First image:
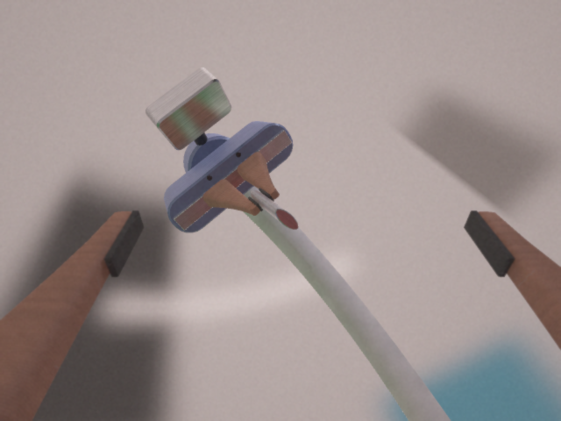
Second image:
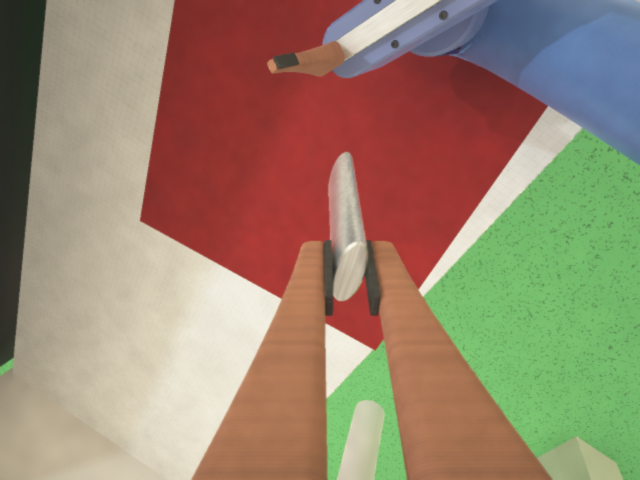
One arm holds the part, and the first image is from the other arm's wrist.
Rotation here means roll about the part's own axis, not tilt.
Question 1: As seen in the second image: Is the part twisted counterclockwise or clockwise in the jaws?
Clockwise
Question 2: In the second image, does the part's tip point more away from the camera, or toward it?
Away
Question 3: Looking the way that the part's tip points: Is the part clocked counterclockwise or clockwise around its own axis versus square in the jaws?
Clockwise
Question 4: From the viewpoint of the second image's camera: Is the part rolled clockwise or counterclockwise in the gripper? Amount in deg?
11 degrees clockwise
